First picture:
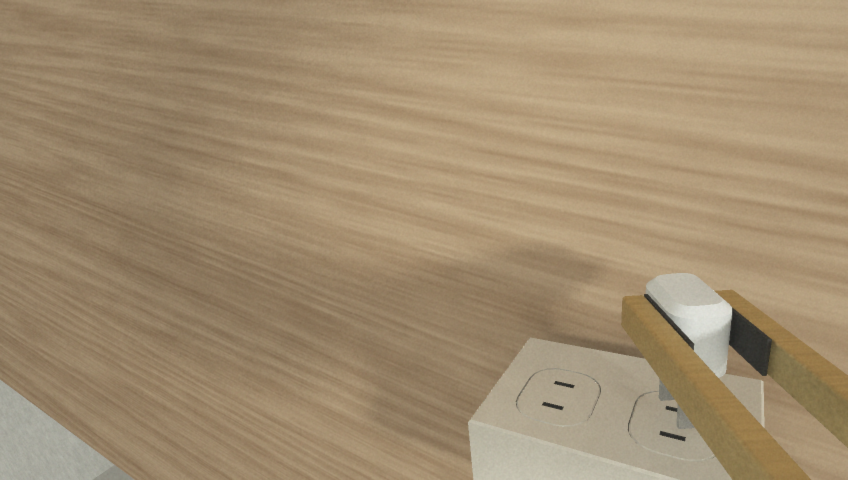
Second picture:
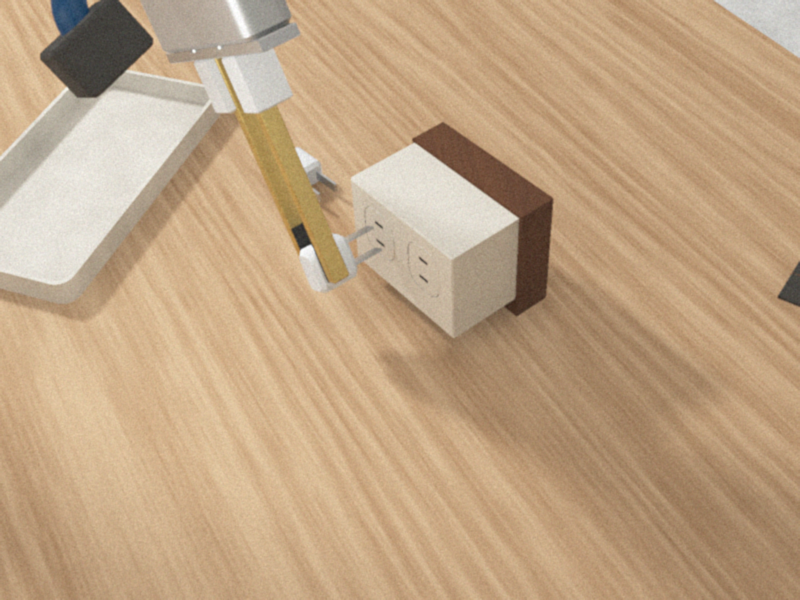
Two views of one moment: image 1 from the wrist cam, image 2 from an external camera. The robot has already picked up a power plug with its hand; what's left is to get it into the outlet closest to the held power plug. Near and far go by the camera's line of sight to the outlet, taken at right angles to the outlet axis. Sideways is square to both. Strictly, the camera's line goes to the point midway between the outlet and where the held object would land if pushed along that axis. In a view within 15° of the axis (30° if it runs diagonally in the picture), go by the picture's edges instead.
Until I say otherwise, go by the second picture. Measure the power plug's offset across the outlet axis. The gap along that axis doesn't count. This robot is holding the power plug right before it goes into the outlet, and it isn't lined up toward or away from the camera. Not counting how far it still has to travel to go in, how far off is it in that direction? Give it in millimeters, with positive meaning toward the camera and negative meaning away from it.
-1.6 mm

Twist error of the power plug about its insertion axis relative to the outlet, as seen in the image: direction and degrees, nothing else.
counterclockwise 30°
